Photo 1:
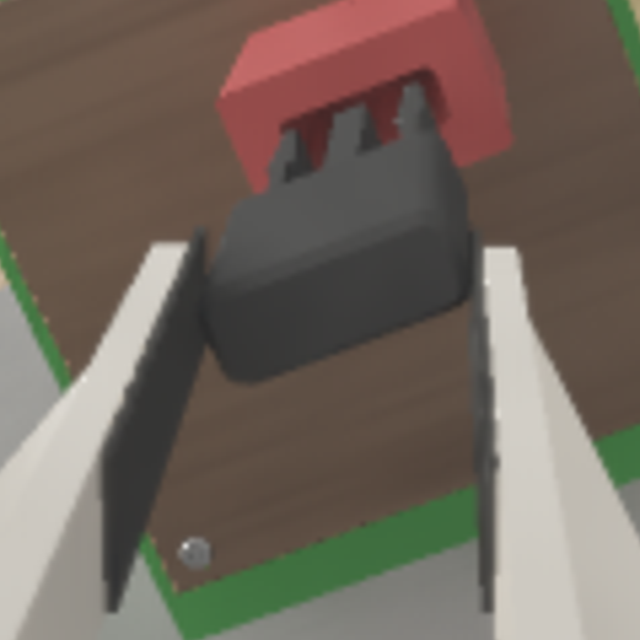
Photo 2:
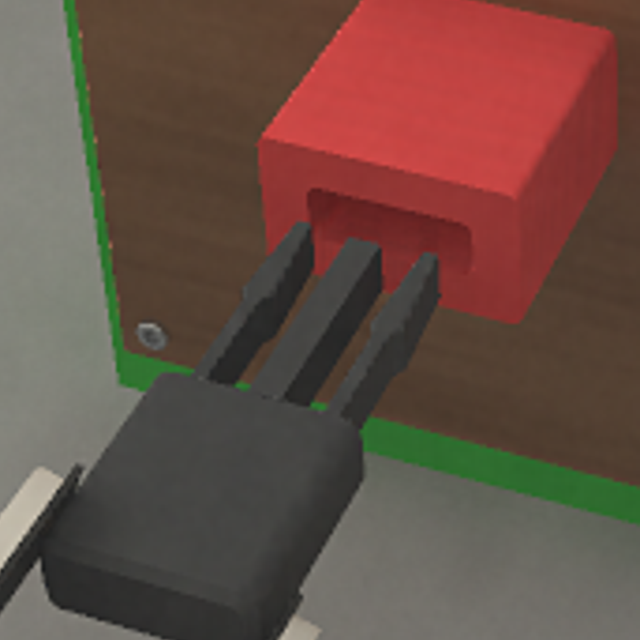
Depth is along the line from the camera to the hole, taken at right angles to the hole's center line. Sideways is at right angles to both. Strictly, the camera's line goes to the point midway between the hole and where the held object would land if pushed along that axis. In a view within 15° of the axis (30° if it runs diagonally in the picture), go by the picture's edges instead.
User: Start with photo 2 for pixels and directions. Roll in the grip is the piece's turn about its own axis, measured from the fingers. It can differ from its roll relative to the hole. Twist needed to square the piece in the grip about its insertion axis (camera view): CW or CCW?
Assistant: CW
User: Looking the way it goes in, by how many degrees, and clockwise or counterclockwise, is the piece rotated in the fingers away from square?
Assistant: It's rotated 22° counterclockwise away from square.
